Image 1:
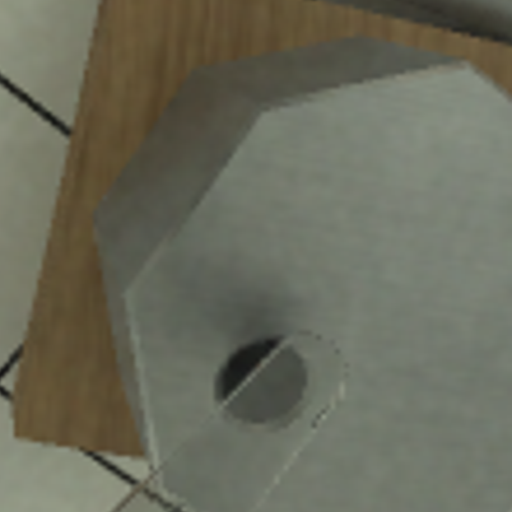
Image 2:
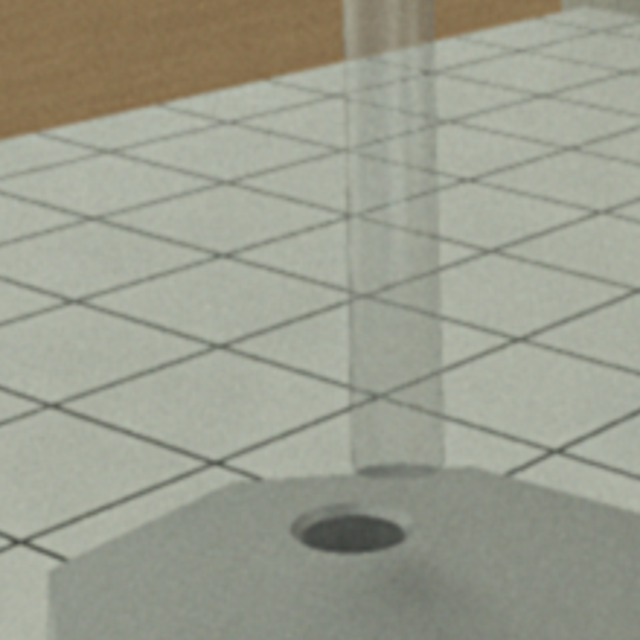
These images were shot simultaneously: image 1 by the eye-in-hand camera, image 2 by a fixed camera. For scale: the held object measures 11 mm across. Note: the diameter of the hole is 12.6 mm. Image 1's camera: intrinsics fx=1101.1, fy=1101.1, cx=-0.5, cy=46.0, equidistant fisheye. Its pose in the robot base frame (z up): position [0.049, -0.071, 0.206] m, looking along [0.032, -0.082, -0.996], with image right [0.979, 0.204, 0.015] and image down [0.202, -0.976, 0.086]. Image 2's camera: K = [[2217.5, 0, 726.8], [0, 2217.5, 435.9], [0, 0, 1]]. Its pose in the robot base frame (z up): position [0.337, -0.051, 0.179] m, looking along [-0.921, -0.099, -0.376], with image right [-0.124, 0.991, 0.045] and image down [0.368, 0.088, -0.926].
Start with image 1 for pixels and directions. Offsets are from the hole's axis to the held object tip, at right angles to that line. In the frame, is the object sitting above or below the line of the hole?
Above
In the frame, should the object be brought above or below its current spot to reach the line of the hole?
Below
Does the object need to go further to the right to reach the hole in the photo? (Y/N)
N
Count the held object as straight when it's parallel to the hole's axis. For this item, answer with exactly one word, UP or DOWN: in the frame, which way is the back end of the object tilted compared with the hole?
DOWN
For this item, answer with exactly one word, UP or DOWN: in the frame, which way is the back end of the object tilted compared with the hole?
DOWN
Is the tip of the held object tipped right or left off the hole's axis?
Right
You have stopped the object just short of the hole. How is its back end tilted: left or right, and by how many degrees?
Left, 34.0°
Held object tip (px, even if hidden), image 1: [310, 369]
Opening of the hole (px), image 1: [266, 385]
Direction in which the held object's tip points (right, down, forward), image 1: [0.55, -0.11, 0.83]
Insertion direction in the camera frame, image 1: [-0.01, -0.09, 1.00]
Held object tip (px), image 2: [398, 471]
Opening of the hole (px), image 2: [353, 527]
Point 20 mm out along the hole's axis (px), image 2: [349, 372]
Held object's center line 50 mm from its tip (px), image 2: [389, 71]
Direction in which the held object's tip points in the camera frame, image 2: [0.05, 0.98, -0.20]
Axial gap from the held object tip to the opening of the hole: 8.9 mm
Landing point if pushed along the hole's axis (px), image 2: [399, 539]
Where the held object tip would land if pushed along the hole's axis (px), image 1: [292, 346]
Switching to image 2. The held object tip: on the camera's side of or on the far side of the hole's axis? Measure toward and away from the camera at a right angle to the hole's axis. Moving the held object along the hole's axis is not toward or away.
Camera's side
